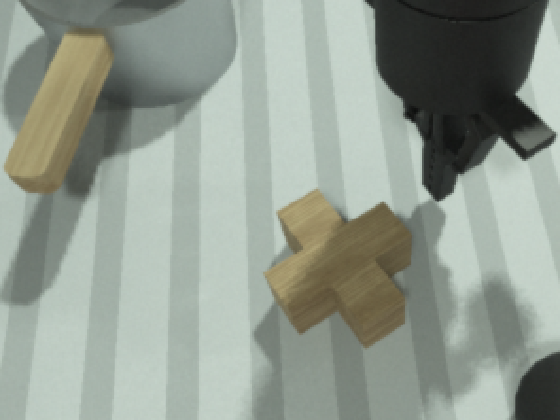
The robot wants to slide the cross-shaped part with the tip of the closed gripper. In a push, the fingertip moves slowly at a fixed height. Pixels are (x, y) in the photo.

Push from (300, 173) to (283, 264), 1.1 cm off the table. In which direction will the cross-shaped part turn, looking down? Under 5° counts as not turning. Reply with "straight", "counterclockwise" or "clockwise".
counterclockwise

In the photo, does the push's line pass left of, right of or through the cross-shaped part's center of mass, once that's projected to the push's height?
Left of it

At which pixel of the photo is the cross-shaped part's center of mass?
(341, 268)
